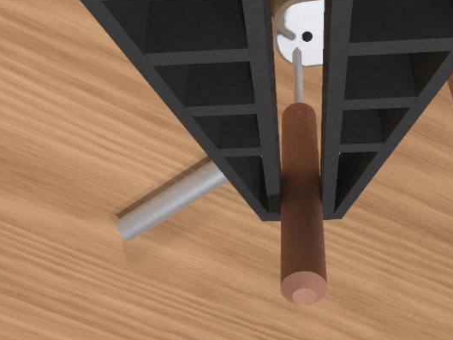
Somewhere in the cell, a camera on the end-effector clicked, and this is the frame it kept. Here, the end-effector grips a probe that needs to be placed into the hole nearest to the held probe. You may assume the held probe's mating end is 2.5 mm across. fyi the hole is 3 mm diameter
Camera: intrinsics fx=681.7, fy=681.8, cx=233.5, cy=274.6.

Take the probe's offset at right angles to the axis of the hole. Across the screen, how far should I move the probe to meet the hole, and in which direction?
3 mm to the right

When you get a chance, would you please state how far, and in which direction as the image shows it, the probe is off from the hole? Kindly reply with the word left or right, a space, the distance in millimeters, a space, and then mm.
left 3 mm

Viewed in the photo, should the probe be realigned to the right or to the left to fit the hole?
Right

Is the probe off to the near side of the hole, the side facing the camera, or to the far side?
far
